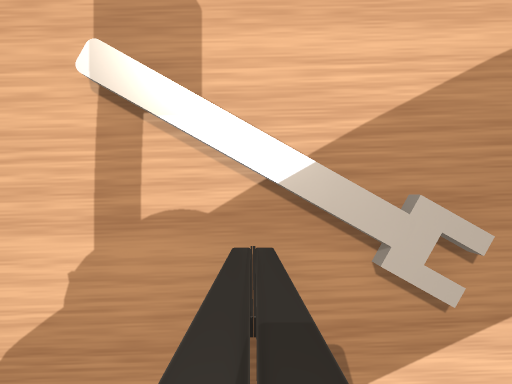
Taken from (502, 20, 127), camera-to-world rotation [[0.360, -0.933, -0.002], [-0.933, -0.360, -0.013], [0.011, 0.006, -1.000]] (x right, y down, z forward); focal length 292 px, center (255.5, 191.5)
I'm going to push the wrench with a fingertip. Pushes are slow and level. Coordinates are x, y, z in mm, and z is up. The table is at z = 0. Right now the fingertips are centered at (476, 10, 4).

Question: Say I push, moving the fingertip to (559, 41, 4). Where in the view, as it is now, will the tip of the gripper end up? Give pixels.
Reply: (255, 45)

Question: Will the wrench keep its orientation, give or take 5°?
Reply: No.

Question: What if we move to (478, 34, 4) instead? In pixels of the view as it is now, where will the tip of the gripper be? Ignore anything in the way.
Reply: (202, 230)

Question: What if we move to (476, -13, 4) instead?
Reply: (303, 274)

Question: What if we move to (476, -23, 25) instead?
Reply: (339, 301)

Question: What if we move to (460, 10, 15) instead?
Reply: (237, 301)
